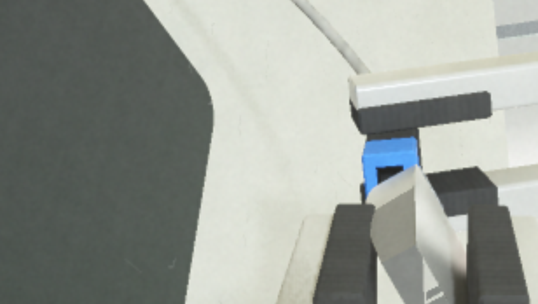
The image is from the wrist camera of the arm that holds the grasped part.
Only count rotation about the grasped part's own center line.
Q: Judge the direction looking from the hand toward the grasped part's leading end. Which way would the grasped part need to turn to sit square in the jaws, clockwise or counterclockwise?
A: clockwise
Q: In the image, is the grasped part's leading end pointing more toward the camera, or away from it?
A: away
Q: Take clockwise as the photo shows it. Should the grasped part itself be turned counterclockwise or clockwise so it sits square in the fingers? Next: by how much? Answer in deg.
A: clockwise, 30°
